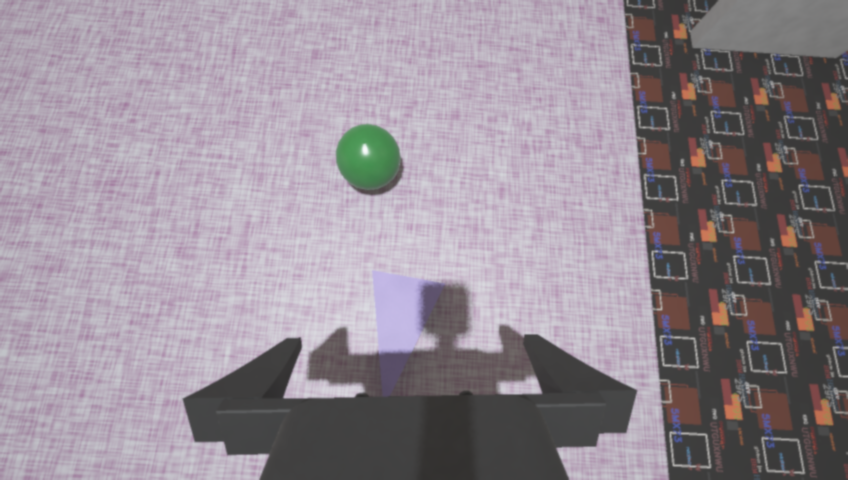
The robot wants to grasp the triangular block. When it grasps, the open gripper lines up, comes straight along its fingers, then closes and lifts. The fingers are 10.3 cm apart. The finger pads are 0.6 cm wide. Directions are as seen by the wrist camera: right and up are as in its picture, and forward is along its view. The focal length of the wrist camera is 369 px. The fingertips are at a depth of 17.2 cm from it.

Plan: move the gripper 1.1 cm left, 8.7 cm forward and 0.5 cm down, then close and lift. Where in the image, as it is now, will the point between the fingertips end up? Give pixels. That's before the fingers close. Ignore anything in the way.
(401, 313)

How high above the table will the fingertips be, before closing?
0.8 cm

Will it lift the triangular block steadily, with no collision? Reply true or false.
true

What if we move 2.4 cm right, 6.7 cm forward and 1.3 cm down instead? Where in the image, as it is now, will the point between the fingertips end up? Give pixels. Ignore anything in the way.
(454, 332)

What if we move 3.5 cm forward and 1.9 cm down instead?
(415, 356)

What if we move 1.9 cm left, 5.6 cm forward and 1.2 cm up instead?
(385, 296)

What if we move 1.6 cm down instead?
(413, 375)

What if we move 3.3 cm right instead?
(485, 340)

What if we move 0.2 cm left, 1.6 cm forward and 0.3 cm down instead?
(409, 338)

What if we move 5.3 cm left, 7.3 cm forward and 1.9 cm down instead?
(336, 339)
